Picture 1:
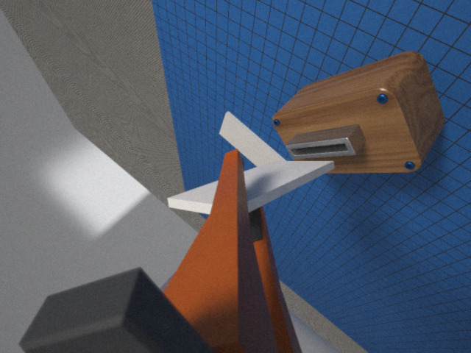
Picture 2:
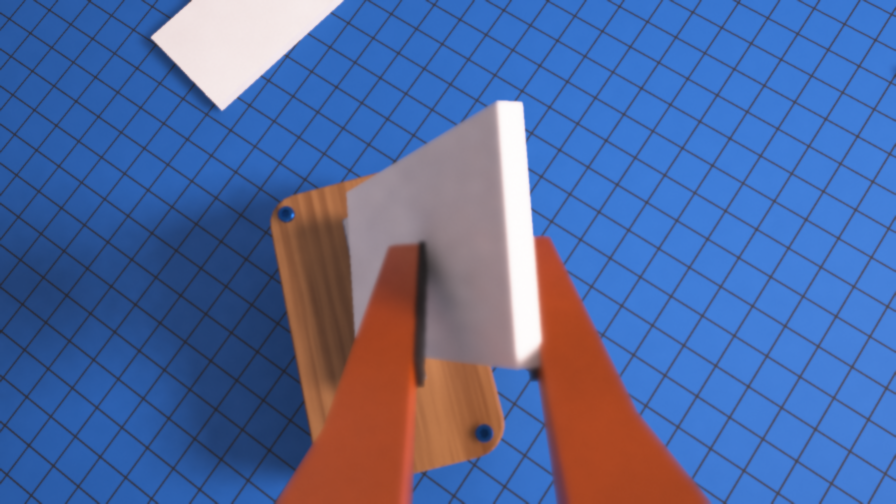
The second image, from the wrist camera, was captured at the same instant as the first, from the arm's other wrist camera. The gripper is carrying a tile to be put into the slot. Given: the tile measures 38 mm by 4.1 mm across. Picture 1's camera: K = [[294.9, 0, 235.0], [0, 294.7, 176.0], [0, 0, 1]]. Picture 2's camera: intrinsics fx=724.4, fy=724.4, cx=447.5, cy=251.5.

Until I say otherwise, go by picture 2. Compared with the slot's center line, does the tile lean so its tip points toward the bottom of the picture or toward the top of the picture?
up
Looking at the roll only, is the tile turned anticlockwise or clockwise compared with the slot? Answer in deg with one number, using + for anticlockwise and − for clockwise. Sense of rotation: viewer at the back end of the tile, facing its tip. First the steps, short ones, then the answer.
Across its tip, its midline runs from (354, 192) to (363, 348)
Matched to the slot, that would run from (343, 193) to (374, 346)
So it's rolled about 8° clockwise
Final answer: -8
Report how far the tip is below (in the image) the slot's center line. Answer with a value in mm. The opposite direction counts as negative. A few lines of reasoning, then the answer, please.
Tip at (359, 270), slot at (380, 295)
Gap along the axis ≈ 9.6 mm
Pushed straight in, it lands at (366, 277)
Its miss has a component of 18.6 px toward the top of the picture
Scale that way ≈ 3.87 px/mm
Offset = 18.6 / 3.87 = 4.8 mm
Final answer: -4.8
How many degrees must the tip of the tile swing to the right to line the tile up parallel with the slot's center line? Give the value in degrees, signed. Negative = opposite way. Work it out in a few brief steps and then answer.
Tip at (359, 270)
50 mm back along its center line: (438, 251)
If it were straight, that would be at (300, 214)
The difference has a component of 131.2 px to the right
At about 5.55 px/mm, that's 131.2 / 5.55 = 23.6 mm
Its back end leans asin(23.6 / 50) = 28° that way, so its tip points to the left
Final answer: 28
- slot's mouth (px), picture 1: (316, 150)
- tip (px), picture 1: (302, 164)
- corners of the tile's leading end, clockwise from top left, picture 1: (274, 160), (334, 160), (334, 168), (275, 167)
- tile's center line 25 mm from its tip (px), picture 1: (278, 174)
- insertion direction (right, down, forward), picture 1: [0.63, -0.64, 0.43]
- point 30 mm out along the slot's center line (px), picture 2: (355, 273)
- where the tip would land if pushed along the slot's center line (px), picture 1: (311, 154)
